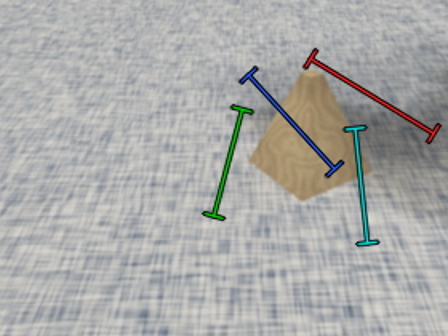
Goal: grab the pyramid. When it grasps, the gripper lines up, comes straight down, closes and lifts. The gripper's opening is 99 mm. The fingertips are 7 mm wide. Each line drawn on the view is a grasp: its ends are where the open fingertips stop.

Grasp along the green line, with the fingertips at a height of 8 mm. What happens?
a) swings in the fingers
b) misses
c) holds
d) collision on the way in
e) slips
b
